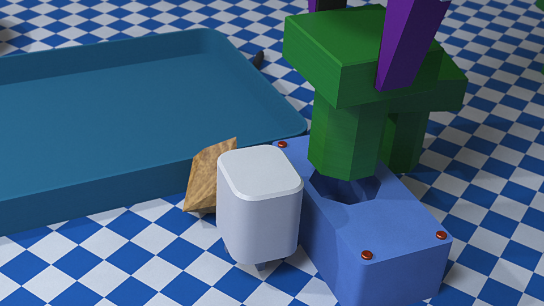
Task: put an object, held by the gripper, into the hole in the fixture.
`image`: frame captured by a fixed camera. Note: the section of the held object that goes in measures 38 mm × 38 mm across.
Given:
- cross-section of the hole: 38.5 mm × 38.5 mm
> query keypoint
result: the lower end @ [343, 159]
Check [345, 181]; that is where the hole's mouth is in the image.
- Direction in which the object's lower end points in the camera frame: [-0.06, 0.82, 0.57]
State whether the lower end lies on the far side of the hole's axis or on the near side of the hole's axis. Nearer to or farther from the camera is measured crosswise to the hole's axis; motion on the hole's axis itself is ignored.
Far side
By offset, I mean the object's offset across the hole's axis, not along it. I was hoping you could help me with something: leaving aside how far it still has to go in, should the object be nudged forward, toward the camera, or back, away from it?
forward
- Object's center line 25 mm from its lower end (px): [349, 121]
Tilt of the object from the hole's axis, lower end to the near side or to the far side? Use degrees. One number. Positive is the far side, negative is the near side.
0
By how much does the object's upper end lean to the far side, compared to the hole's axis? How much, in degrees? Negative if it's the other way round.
0
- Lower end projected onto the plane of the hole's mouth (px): [341, 175]
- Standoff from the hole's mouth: 12 mm
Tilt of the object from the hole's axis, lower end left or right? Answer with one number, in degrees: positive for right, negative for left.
0
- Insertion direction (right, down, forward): [-0.06, 0.82, 0.57]
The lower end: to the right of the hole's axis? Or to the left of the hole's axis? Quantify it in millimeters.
3 mm left
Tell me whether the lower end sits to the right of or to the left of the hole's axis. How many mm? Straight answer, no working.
3 mm left
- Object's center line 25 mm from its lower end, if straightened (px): [349, 121]
